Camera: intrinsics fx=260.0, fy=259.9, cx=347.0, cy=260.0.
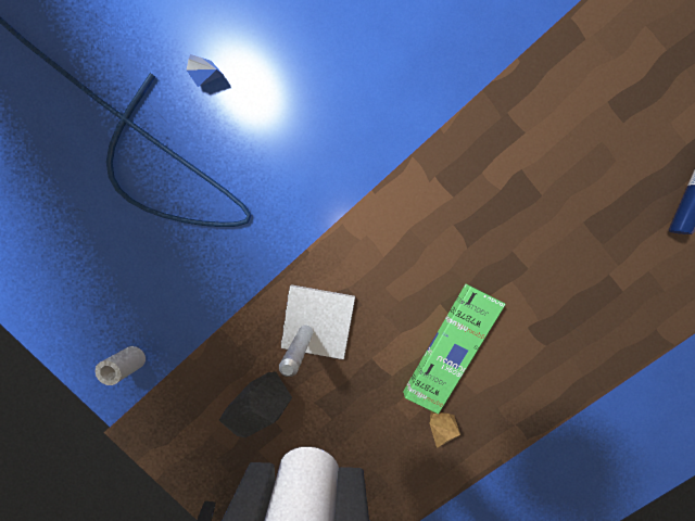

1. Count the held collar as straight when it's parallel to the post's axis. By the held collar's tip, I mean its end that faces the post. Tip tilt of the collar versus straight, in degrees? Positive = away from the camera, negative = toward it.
-7.5°
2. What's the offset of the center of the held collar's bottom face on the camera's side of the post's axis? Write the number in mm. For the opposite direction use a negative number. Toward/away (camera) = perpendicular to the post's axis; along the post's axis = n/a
+7
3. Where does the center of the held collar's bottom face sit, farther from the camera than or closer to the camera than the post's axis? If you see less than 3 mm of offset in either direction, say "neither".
Closer
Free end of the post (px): (287, 370)
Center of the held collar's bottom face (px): (309, 468)
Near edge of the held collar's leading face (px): (318, 447)
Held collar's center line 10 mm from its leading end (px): (302, 509)
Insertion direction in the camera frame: [0.04, -0.14, 0.99]
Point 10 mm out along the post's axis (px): (281, 382)
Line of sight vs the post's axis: 33.8°
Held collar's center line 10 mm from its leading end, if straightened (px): (302, 504)
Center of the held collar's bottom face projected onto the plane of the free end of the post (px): (329, 369)
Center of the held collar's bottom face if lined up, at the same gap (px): (240, 468)
